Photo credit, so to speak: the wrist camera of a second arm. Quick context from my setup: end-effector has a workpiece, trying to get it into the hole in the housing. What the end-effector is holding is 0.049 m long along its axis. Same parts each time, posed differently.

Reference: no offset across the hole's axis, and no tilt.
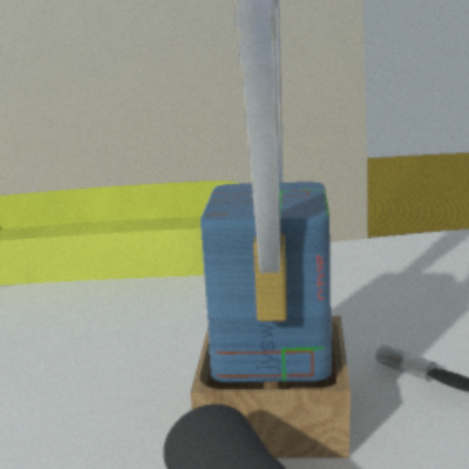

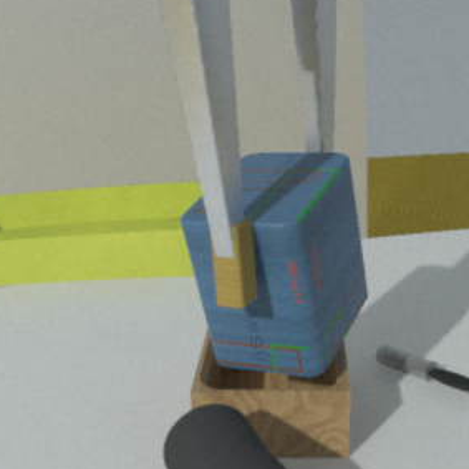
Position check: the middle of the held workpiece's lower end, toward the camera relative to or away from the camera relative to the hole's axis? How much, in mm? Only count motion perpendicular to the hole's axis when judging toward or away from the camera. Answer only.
Toward, 1.9 mm
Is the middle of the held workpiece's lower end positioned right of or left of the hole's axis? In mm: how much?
Right, 7.2 mm
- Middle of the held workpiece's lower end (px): [295, 327]

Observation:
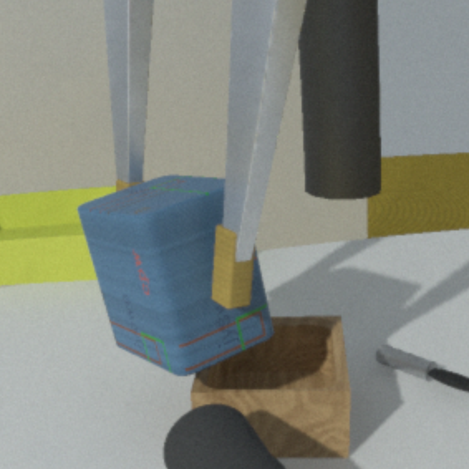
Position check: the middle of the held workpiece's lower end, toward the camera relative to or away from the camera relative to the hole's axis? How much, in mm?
Away, 2.0 mm
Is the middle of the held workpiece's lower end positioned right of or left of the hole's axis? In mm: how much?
Left, 25.6 mm
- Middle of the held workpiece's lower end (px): [192, 339]

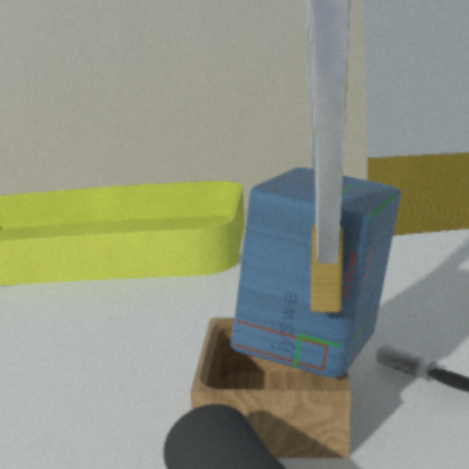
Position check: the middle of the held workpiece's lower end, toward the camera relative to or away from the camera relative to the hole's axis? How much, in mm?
Toward, 0.1 mm
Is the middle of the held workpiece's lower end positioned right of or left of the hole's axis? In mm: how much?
Right, 10.8 mm
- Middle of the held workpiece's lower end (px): [306, 338]

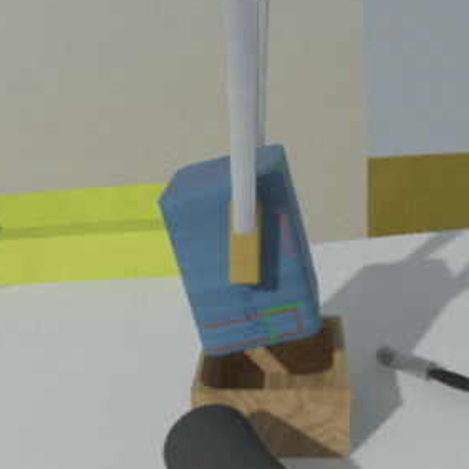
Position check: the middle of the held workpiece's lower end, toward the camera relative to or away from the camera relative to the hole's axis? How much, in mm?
Away, 2.6 mm
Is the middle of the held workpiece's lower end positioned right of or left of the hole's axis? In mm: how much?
Left, 2.2 mm
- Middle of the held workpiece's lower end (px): [264, 316]

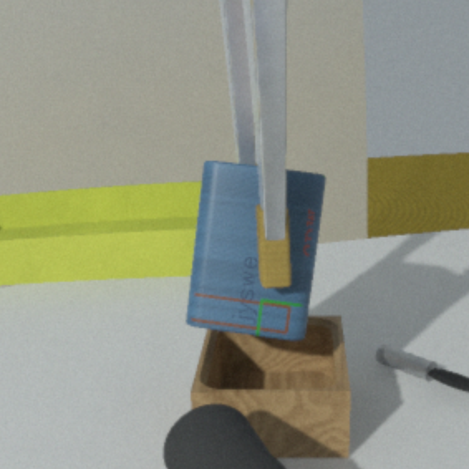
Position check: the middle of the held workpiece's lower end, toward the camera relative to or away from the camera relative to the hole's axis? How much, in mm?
Away, 4.3 mm
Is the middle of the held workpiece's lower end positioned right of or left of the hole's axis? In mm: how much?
Left, 7.4 mm
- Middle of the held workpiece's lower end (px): [248, 322]

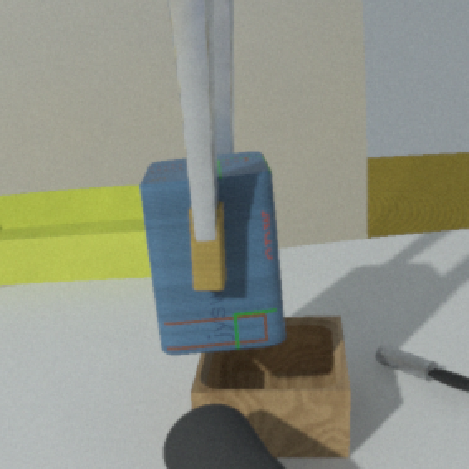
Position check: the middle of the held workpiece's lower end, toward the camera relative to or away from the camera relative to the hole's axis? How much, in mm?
Toward, 5.0 mm
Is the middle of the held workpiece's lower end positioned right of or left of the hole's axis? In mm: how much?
Left, 15.4 mm
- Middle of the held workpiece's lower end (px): [222, 323]

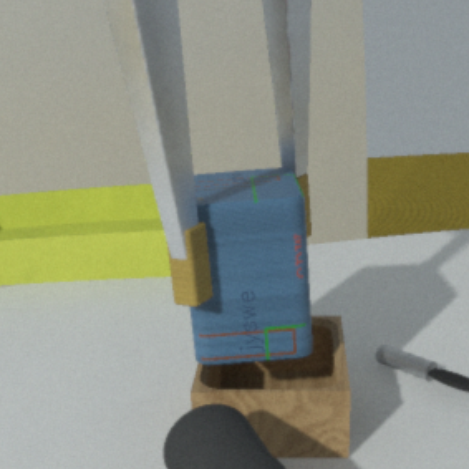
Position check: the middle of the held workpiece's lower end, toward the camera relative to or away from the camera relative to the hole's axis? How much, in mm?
Away, 6.8 mm
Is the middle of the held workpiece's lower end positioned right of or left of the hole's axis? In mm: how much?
Left, 6.5 mm
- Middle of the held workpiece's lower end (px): [252, 332]
